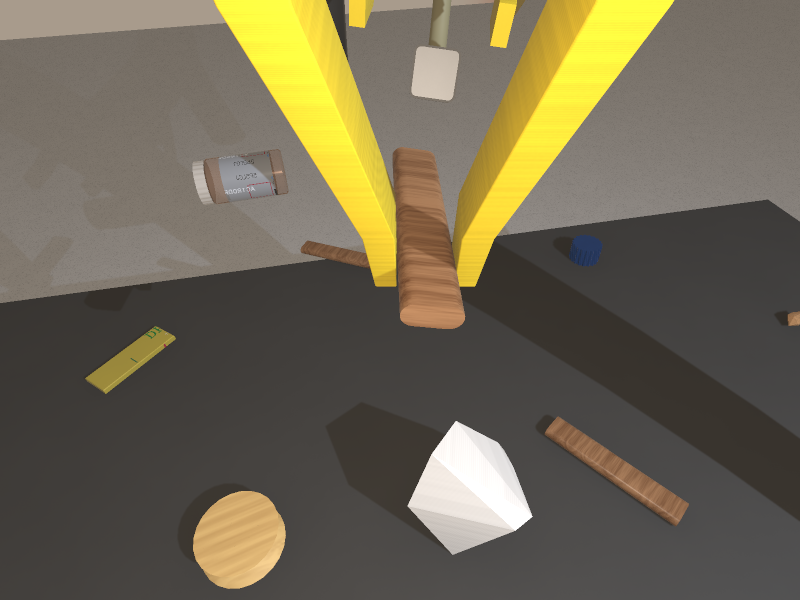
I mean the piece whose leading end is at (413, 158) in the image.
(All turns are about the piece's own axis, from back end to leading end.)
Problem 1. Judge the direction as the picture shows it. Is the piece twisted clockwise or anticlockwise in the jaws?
Clockwise
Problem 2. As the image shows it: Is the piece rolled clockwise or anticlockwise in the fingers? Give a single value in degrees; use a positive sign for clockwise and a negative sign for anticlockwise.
10.1
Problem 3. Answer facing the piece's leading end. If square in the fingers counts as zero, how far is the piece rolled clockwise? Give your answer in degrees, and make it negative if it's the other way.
-10.1
